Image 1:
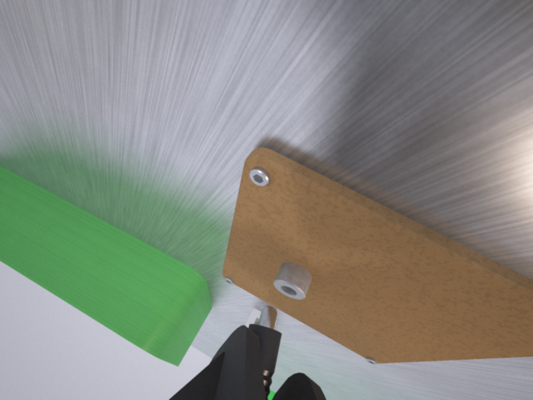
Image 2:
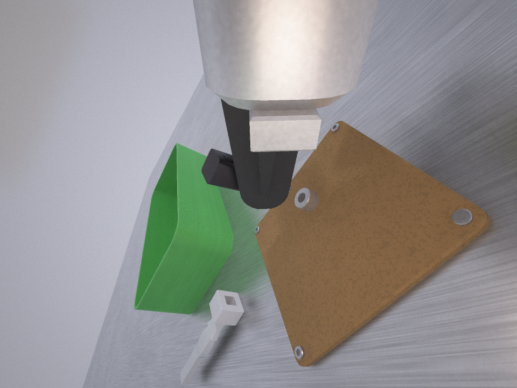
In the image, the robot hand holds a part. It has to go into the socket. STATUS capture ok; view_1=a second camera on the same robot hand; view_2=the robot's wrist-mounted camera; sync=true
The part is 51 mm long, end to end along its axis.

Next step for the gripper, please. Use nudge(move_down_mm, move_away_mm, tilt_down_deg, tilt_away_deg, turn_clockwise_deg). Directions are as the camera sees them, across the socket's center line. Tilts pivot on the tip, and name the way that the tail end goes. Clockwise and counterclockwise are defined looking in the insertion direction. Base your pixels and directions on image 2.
nudge(2.2, -3.2, -7, 9, 0)
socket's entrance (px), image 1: [288, 290]
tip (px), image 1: [270, 307]
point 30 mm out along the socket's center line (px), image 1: [251, 382]
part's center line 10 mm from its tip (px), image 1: [263, 339]
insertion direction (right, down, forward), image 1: [0.42, -0.69, 0.59]
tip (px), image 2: [289, 187]
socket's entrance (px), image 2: [301, 197]
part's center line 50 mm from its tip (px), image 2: [211, 166]
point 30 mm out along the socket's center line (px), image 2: [260, 179]
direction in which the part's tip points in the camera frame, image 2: [0.78, 0.18, 0.60]
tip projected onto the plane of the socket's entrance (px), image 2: [300, 192]
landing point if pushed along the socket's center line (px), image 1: [280, 284]

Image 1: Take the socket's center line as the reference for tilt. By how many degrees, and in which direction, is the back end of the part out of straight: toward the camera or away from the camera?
4°, away from the camera
